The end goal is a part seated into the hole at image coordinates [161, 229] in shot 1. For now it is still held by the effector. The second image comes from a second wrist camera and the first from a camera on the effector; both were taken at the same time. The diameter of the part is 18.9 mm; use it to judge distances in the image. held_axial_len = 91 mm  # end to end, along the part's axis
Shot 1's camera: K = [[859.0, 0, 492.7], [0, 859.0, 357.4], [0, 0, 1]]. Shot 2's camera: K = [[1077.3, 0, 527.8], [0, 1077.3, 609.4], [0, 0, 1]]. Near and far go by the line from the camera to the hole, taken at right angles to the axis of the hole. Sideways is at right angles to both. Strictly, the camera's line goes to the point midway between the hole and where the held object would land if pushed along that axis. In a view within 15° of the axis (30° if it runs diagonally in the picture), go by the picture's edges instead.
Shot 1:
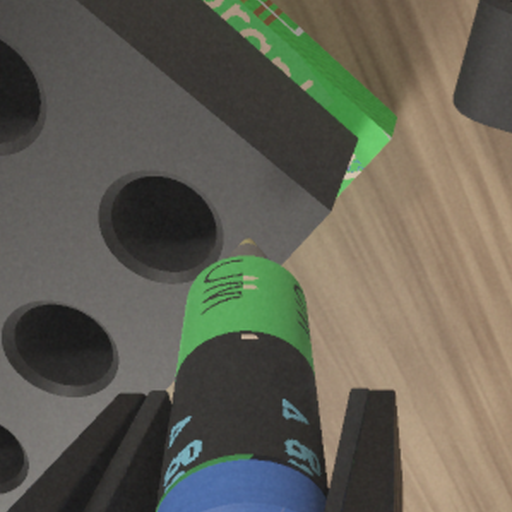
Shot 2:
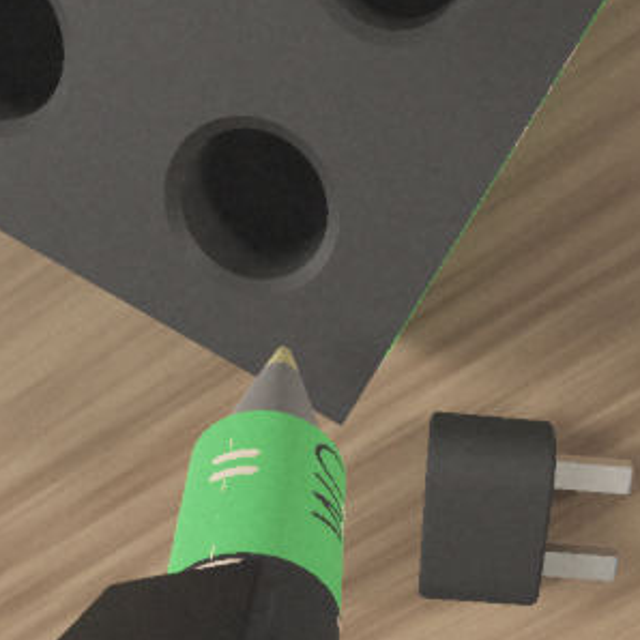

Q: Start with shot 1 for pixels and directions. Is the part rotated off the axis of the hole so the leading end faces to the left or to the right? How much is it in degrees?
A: 12.5 deg left
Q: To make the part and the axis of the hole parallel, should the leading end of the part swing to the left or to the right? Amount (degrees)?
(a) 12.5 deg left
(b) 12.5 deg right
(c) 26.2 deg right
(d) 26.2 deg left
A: b
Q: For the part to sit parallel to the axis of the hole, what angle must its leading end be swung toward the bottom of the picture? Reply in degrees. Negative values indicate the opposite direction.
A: -1.0
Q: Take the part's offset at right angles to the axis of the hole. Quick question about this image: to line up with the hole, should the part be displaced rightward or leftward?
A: It should be displaced leftward.
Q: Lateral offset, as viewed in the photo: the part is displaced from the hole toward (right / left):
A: Right
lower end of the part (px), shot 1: [248, 243]
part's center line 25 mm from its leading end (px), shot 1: [247, 300]
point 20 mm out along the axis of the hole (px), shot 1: [126, 273]
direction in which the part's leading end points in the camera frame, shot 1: [-0.23, -0.49, 0.84]
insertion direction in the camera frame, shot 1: [-0.02, -0.52, 0.85]
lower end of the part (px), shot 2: [284, 352]
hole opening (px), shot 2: [252, 209]
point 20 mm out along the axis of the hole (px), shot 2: [224, 245]
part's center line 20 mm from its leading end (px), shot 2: [274, 434]
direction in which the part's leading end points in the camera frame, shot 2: [-0.10, -0.70, 0.71]
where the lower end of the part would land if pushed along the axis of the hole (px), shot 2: [290, 337]
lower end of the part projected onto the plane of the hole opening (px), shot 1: [256, 229]
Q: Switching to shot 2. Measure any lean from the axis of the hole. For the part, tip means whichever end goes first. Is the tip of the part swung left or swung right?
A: It's swung left.
